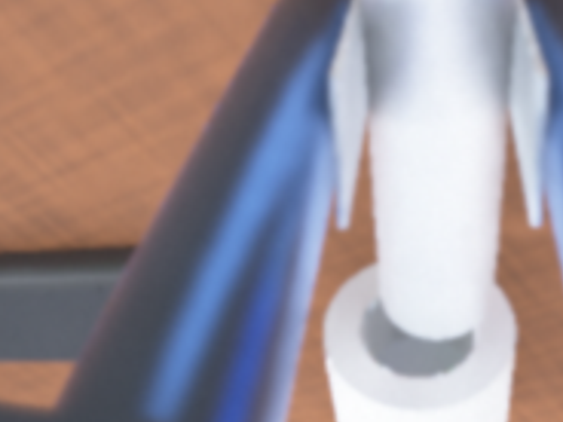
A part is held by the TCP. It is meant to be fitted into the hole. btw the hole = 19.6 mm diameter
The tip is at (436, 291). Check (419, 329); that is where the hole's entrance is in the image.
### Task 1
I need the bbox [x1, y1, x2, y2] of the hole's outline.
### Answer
[363, 285, 474, 375]
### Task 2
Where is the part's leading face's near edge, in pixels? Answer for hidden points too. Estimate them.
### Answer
(438, 338)
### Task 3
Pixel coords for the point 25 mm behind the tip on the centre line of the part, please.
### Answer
(437, 200)
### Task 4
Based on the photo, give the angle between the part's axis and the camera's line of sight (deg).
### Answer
34
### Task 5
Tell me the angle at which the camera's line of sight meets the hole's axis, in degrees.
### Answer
34
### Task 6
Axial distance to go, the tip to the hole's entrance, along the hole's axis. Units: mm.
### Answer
7.7 mm
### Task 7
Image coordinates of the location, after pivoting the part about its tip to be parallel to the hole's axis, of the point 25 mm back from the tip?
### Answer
(436, 195)
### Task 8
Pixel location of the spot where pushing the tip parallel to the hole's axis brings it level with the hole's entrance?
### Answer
(437, 316)
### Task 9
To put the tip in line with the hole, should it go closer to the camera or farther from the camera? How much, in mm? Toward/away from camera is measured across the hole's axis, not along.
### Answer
2.6 mm closer
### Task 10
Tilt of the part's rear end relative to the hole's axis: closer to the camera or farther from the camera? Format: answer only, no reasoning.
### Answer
closer
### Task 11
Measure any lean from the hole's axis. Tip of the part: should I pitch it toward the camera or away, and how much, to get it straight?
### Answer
Toward, 2°
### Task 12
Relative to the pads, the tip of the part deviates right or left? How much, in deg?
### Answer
1 degree left
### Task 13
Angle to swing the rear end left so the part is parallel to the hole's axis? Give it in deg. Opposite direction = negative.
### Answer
0
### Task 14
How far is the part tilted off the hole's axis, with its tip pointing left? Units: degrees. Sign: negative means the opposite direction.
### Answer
0
